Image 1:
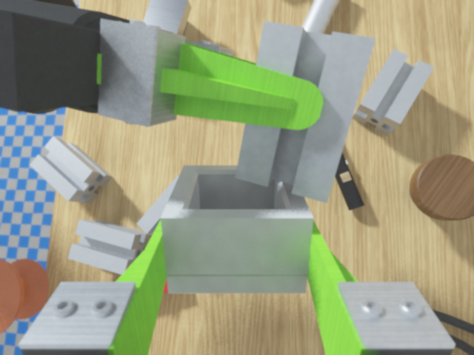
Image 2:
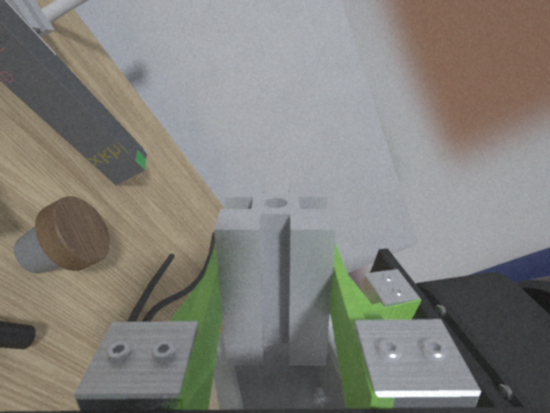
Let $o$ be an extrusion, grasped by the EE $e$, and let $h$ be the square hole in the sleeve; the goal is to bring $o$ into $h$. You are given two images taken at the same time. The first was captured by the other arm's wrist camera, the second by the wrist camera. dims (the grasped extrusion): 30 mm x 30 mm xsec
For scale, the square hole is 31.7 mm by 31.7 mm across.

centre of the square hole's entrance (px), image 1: (236, 186)
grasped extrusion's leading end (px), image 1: (286, 177)
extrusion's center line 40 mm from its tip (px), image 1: (315, 60)
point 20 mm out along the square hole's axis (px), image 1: (236, 133)
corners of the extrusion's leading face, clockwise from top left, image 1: (235, 177), (257, 157), (330, 176), (326, 203)
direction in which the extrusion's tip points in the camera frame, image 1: [-0.17, 0.93, 0.34]
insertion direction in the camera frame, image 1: [0.00, 0.92, 0.38]
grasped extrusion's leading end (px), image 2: (276, 328)
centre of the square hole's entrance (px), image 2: (292, 384)
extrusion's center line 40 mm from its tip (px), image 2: (275, 225)
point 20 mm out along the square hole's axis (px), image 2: (300, 345)
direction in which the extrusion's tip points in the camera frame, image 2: [0.01, 0.90, 0.45]
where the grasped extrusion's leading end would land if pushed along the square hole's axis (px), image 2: (275, 335)
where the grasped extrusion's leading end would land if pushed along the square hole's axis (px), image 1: (286, 186)
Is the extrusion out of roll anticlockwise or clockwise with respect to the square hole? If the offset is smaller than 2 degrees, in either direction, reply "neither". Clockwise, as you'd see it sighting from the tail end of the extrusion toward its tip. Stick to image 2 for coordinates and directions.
clockwise
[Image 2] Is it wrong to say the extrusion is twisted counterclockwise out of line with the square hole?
Yes
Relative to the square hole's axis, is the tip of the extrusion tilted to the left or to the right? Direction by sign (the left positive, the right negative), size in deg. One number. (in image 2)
-7
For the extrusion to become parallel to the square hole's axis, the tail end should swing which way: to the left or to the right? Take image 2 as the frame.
right
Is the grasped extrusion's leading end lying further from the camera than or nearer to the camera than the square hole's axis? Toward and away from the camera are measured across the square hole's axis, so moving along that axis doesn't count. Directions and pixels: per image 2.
further
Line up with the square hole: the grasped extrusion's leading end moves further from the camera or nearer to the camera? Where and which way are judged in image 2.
nearer
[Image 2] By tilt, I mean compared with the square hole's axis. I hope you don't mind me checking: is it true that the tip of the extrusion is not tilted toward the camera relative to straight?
No
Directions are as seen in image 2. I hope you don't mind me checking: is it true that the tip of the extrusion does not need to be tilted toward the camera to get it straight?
Yes
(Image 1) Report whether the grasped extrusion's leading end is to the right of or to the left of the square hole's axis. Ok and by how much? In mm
right, 17.9 mm
